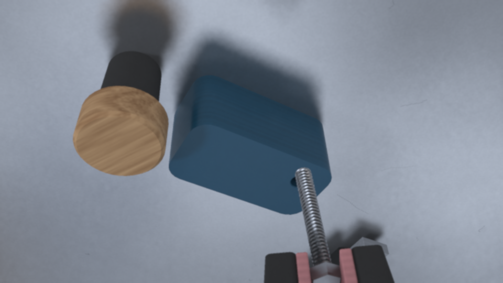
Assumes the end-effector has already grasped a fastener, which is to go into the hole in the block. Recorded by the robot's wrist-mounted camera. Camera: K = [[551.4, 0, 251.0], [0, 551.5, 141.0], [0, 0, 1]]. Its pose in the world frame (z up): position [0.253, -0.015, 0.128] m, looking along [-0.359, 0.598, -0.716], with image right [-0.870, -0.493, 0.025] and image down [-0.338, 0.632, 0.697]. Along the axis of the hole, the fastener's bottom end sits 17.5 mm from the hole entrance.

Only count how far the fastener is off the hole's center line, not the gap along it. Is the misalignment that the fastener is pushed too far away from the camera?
No

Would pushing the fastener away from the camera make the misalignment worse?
No

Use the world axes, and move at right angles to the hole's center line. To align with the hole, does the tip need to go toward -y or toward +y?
+y

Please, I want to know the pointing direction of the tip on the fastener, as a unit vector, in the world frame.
[0.05, 0.04, -1.00]

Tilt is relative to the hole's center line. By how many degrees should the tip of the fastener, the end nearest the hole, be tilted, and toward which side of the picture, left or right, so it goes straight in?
4° to the right

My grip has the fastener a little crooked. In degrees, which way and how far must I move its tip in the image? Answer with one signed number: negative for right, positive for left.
-4°

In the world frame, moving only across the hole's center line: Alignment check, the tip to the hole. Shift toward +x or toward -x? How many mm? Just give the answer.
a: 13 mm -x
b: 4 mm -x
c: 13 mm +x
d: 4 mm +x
a

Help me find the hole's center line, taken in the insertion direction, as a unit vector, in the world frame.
[0.00, 0.00, -1.00]

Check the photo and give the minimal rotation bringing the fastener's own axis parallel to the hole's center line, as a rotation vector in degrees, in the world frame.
[-2, 3, 0]
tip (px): [302, 172]
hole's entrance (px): [299, 182]
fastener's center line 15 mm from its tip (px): [313, 221]
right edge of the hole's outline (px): [307, 181]
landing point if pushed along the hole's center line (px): [296, 123]
